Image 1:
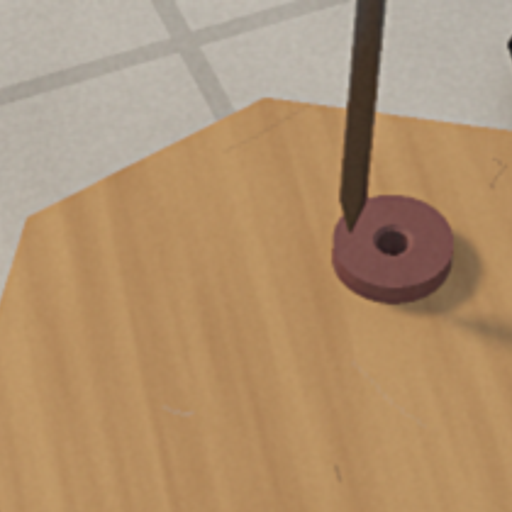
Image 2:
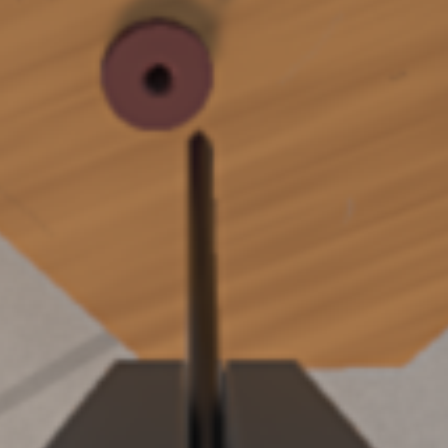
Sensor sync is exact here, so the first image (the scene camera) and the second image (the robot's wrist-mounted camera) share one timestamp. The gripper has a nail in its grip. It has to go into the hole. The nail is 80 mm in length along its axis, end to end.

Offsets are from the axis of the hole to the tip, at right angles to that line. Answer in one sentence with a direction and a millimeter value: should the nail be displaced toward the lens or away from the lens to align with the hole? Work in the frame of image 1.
It should be displaced 3.2 mm away from the lens.

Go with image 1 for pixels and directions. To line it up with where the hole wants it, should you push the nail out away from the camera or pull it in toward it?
Push out

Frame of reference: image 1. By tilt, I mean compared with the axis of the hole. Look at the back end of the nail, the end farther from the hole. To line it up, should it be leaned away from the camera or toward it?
Toward it

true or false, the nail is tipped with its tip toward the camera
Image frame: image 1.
true

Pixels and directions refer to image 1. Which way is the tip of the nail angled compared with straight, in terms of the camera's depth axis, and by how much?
Toward the camera, 8°

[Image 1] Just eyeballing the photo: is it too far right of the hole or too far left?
It's too far left.

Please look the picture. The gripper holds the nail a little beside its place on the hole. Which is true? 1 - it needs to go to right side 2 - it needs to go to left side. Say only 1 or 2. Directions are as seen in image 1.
1
